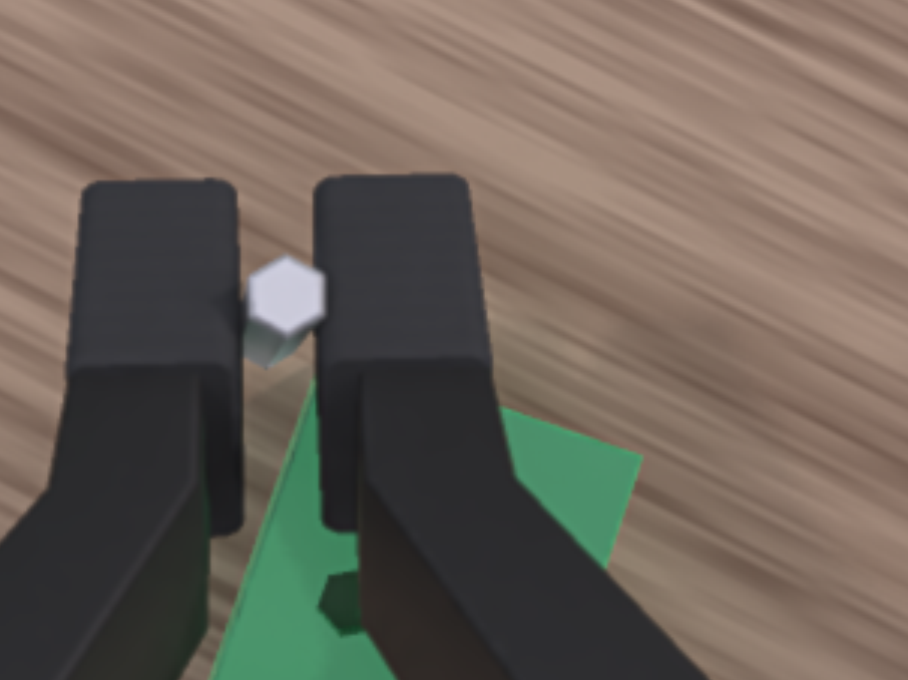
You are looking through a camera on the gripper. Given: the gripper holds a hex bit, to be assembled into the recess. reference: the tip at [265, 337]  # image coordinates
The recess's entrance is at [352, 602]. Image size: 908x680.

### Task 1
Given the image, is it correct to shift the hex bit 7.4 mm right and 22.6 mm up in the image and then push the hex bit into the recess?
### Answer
Not yet. That move goes the wrong way. Swing the hex bit's rear end 2° left, pivoting on its tip. Twist it 20° clockwise, as seen from its rear end. Move the hex bit 7.4 mm right and 22.6 mm down in the image. Then push it straight in.

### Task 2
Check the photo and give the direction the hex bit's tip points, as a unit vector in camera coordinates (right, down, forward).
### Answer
[-0.05, 0.09, 0.99]

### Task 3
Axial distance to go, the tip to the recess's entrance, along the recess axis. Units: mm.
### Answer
Hard to tell from nearly end-on: probably 0 to 16 mm. A look from the side would settle it.

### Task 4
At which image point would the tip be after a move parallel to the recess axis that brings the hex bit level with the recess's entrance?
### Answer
[265, 338]

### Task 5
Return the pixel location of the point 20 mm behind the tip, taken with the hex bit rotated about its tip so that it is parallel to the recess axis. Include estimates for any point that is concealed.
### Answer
[264, 325]
